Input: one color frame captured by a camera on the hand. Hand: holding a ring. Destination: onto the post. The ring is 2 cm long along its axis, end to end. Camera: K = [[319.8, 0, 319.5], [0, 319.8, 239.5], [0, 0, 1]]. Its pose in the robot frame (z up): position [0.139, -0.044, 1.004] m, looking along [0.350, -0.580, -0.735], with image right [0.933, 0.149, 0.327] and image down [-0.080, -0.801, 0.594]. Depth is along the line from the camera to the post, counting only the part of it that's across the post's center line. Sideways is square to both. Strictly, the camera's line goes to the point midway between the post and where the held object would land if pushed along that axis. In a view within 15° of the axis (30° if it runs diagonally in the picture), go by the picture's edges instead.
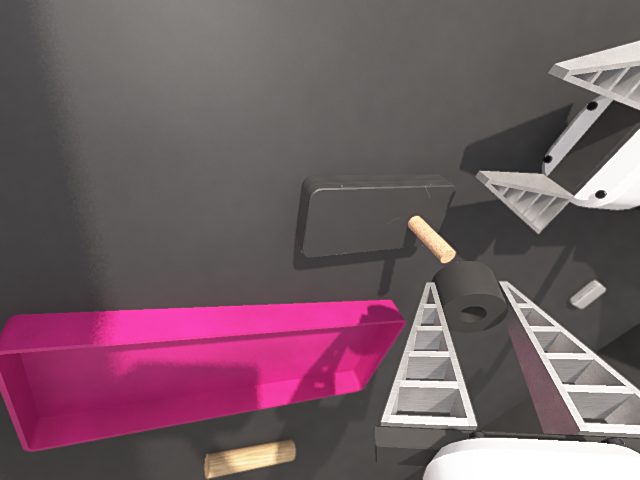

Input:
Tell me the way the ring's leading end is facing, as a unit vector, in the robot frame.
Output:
[0.39, 0.10, -0.91]

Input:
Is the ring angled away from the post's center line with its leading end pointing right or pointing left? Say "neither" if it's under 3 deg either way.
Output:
Right

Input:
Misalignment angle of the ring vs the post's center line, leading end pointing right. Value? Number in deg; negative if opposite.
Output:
19

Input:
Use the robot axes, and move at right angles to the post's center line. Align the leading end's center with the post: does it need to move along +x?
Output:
Yes

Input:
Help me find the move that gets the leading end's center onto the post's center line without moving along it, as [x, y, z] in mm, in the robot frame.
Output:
[2.8, 2.6, 0.0]
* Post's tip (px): (448,256)
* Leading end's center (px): (461,281)
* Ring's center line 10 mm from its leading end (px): (466,297)
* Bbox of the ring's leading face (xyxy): [431, 260, 493, 299]
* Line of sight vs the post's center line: 58 deg
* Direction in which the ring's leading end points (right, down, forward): [0.08, -0.66, 0.75]
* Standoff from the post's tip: 15.8 mm
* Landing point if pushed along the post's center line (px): (442,260)
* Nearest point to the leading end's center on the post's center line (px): (468,276)
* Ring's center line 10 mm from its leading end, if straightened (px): (475,296)
